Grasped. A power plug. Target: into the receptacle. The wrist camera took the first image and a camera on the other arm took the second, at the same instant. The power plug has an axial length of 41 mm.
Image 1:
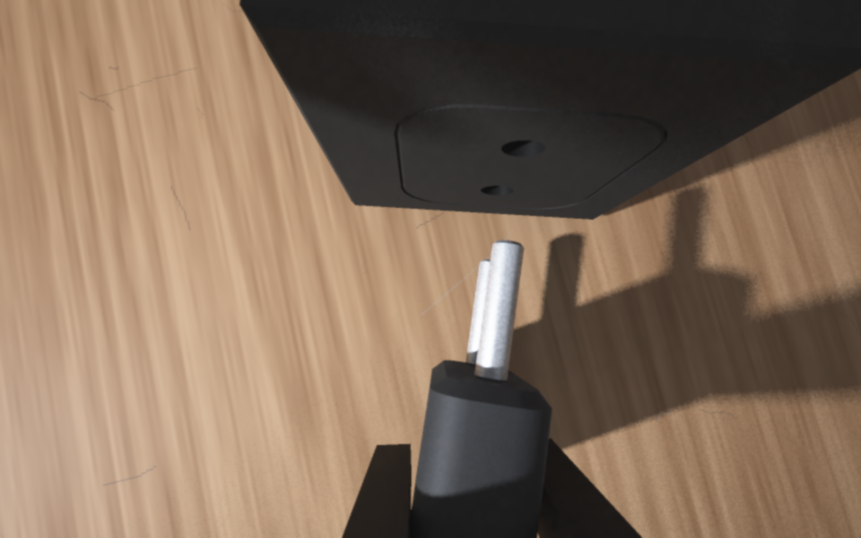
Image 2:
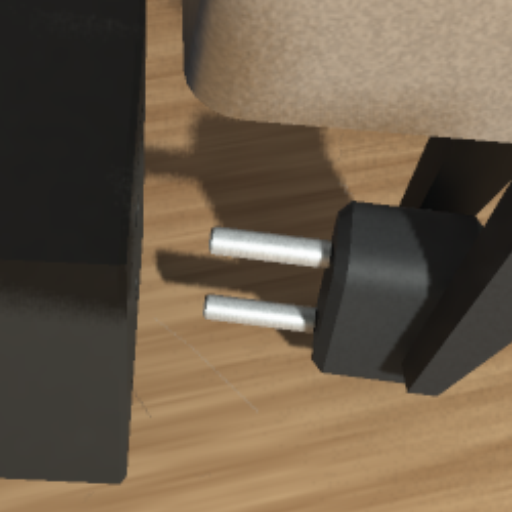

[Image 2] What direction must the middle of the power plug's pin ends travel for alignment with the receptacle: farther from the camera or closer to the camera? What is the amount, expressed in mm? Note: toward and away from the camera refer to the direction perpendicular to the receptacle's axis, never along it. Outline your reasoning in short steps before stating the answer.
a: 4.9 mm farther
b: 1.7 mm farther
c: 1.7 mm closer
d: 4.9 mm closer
Image 2: leading end at [206, 274], receptacle at [136, 248]
Image 1: leading end at [499, 253], receptacle at [508, 172]
Let g be the gap along the axis, d the offset away from image 2's camera, and s the offset downward in image 2
s ≈ 3.5 mm
In image 2 it looks 11.4 mm out along the axis: 1.0 g + 0.03 d = 11.4
In image 1 it looks -0.9 mm across the axis (right is positive): 0.45 d - 0.89 s = -0.9
Solving: g = 11.3 mm, d = 4.9 mm
Final answer: d

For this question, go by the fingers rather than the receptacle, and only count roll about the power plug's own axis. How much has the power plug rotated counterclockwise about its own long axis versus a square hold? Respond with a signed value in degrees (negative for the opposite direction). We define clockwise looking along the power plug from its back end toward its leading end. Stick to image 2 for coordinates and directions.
2

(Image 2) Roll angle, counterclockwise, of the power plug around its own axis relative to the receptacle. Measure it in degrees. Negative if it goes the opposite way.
2

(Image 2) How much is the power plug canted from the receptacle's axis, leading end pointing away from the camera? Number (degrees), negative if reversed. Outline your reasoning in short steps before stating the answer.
If it were straight, the power plug would be seen about 92° from end-on
It's seen about 88° from end-on
Its back end leans 92 - 88 = 4° closer to the camera, so its leading end points farther from the camera
Final answer: 4

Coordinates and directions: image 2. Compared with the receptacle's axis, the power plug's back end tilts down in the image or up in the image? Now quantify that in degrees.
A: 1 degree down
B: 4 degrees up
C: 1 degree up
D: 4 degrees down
D

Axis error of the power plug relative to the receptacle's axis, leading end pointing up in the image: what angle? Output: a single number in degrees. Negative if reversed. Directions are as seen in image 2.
4
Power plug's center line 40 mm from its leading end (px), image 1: [463, 513]
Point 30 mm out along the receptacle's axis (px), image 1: [500, 377]
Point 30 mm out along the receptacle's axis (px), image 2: [328, 257]
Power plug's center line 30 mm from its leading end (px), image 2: [393, 297]
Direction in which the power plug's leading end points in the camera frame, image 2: [-0.99, -0.13, 0.06]
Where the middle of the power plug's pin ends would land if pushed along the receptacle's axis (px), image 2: [136, 270]
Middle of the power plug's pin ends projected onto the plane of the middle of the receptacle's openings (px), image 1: [502, 184]

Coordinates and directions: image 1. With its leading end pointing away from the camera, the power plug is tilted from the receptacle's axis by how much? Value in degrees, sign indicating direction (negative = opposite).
1
